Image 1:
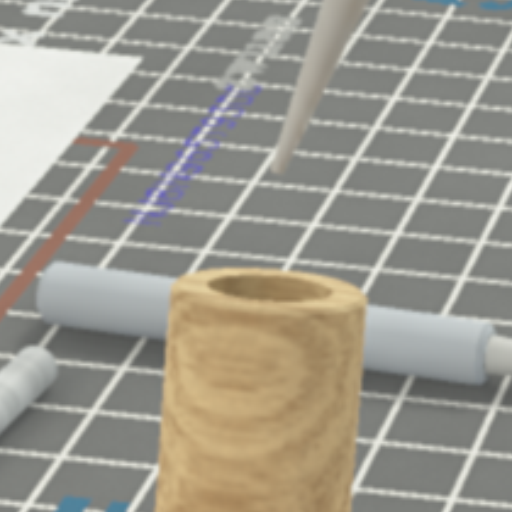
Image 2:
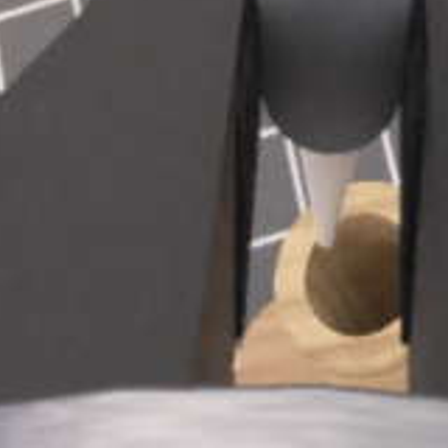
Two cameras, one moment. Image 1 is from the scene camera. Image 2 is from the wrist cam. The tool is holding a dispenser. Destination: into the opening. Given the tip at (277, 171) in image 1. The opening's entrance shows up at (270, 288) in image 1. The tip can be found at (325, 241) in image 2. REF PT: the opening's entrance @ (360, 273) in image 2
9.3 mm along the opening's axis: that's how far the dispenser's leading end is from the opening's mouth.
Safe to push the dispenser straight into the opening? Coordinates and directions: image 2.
Not yet. Swing the dispenser's rear end 18.6° left, pivoting on its tip. Then guide it straight in.
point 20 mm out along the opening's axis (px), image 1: (288, 33)
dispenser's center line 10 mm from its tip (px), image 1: (323, 55)
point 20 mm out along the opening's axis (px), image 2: (280, 189)
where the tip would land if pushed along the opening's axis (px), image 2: (361, 278)
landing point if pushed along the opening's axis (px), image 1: (268, 288)

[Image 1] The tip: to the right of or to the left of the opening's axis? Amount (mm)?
0.1 mm left
